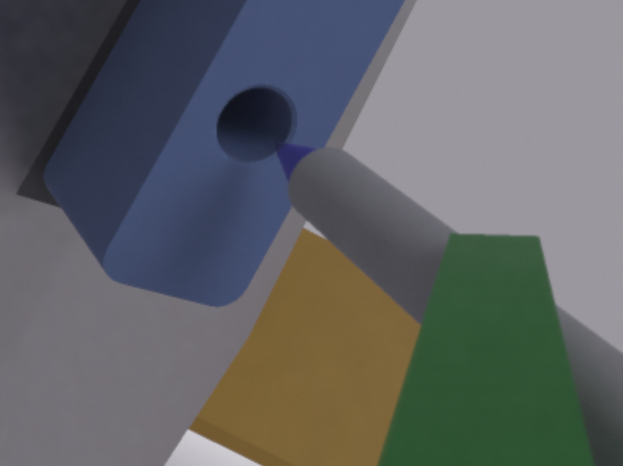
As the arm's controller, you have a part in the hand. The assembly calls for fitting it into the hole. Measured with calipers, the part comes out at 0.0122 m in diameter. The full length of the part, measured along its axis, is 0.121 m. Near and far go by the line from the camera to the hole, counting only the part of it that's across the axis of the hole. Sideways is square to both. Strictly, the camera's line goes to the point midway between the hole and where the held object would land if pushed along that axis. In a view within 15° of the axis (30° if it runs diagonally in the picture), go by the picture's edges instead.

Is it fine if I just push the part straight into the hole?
No. Shift the part 1.2 mm closer to the camera. Then slide it straight in.
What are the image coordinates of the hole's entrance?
(256, 126)
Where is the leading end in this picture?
(277, 144)
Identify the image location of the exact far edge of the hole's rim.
(283, 146)
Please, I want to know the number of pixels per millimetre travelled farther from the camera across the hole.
4.9
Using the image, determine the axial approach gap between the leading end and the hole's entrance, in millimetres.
7.3 mm
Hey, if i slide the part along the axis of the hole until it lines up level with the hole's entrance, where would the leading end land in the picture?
(260, 131)
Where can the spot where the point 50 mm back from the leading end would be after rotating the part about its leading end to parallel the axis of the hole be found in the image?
(435, 264)
